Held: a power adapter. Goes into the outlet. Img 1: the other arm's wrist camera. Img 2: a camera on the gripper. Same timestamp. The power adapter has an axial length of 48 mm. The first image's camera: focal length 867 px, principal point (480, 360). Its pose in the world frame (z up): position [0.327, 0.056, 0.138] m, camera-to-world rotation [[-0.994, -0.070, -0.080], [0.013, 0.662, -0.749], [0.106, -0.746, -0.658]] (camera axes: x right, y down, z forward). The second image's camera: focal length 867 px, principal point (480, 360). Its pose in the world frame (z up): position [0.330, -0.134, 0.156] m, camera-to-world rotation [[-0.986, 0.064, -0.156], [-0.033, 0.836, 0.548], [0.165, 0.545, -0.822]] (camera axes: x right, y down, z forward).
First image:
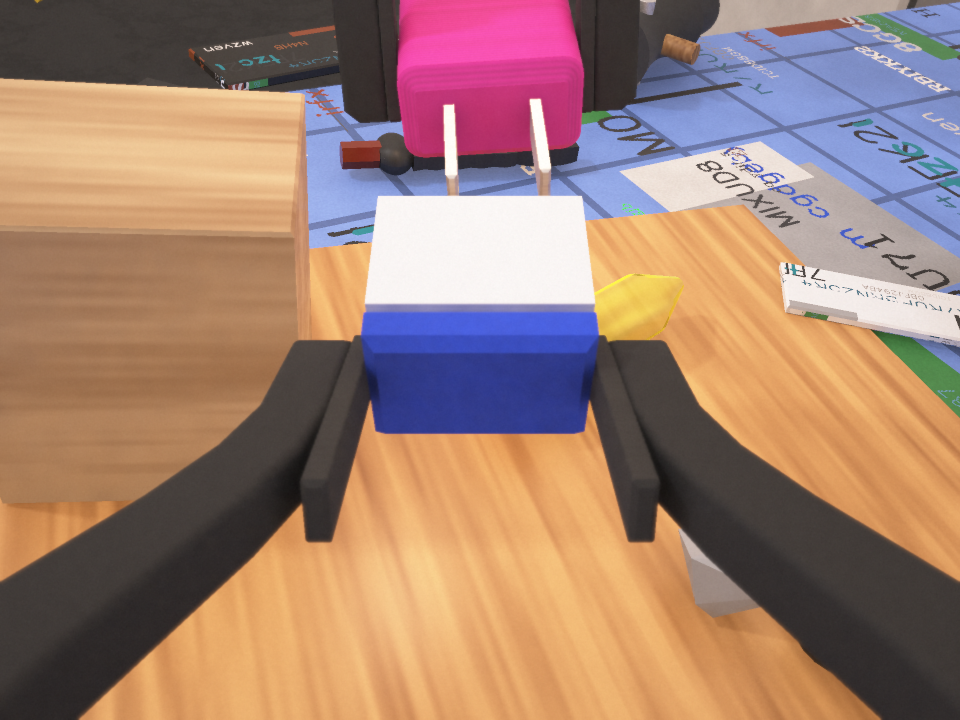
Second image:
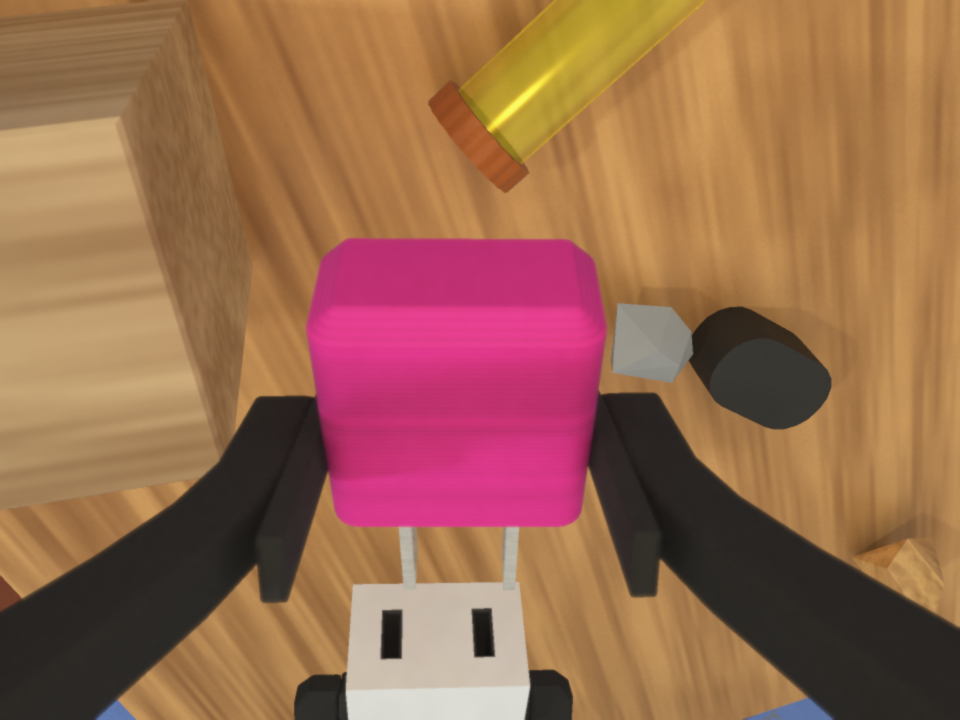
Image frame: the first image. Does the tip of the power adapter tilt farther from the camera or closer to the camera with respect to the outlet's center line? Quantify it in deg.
1° farther
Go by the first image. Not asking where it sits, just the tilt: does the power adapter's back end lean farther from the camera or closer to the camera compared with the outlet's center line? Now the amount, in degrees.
1° closer
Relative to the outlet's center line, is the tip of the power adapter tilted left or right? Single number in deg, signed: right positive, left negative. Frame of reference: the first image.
+2
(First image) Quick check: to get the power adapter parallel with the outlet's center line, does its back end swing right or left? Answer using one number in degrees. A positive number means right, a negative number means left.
+2
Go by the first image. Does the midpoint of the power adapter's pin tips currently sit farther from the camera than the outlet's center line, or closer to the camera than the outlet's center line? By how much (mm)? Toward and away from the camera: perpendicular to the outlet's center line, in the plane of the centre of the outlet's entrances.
1.1 mm farther
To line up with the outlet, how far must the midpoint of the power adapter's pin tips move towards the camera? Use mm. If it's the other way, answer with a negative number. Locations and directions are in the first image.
+1.1
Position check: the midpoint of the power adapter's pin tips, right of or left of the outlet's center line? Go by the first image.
Right
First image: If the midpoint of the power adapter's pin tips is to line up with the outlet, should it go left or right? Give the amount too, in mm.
2.6 mm left
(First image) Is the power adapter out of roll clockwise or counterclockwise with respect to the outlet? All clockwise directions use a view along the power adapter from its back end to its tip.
Clockwise
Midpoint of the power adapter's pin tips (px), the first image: (499, 191)
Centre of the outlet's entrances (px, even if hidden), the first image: (479, 248)
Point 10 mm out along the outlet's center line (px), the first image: (479, 198)
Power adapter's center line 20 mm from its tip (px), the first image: (491, 108)
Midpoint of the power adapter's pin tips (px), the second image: (459, 571)
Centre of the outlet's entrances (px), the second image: (437, 633)
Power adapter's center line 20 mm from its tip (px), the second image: (458, 469)
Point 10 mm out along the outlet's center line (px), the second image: (439, 590)
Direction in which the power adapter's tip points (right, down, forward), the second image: [-0.01, 0.75, 0.66]
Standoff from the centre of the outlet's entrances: 12.8 mm
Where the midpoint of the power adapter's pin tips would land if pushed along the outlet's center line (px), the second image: (456, 626)
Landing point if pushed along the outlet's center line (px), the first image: (500, 254)
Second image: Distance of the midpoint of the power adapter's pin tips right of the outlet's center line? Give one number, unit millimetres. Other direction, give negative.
+2.6
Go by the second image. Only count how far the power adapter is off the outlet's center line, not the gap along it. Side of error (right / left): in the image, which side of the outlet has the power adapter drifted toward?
Right
